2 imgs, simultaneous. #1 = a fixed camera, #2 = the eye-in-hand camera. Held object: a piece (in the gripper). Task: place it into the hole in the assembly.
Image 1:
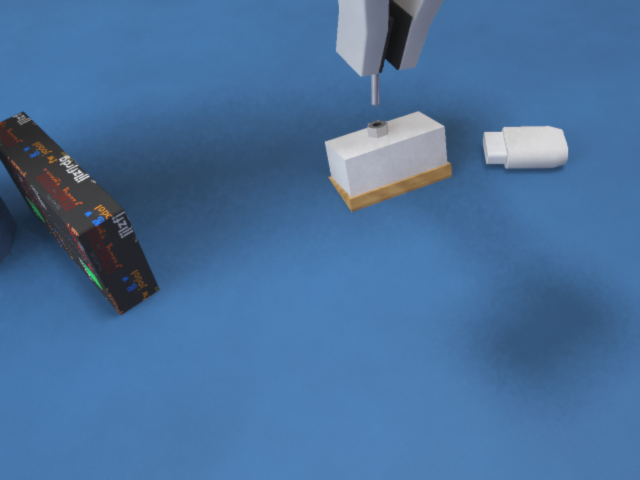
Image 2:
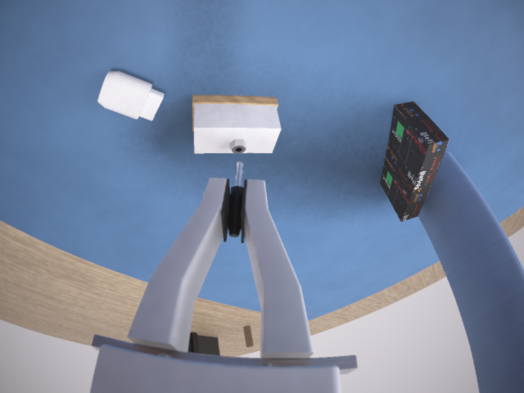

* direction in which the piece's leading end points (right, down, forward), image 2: [0.04, -0.90, 0.43]
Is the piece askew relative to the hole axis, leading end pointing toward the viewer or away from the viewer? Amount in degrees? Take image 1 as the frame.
toward, 5°
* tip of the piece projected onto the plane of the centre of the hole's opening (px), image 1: [377, 124]
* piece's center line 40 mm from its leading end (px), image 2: [234, 224]
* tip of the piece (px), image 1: [375, 104]
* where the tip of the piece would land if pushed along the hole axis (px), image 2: [238, 149]
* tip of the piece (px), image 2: [240, 162]
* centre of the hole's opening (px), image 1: [377, 124]
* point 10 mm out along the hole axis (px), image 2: [240, 162]
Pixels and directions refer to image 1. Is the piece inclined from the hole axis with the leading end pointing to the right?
no
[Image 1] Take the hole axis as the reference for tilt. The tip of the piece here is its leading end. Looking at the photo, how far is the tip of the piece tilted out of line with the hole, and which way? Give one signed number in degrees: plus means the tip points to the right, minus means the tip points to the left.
-8°
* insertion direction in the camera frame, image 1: [0.18, 0.82, 0.54]
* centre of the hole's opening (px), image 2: [238, 149]
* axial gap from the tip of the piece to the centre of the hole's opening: 10 mm
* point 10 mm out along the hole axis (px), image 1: [374, 105]
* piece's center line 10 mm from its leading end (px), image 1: [375, 83]
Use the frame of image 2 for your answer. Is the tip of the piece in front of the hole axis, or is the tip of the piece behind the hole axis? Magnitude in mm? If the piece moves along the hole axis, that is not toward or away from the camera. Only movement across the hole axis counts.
in front, 1 mm
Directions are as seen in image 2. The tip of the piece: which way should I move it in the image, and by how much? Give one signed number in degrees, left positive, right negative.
9°
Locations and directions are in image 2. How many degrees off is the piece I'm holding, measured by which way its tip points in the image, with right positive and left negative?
9°
